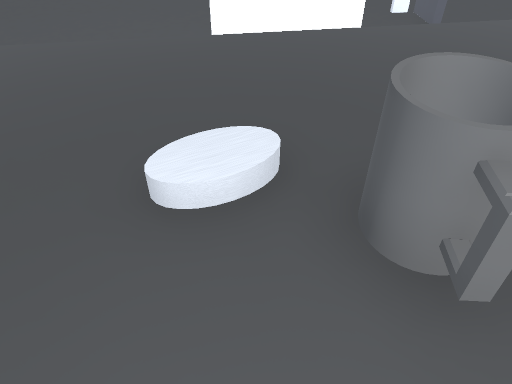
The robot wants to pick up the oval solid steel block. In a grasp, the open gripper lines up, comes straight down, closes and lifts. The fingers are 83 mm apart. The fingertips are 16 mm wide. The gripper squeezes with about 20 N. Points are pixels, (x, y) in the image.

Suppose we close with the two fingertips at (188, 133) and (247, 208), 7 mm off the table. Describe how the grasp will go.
It's held firmly, and lifts cleanly.
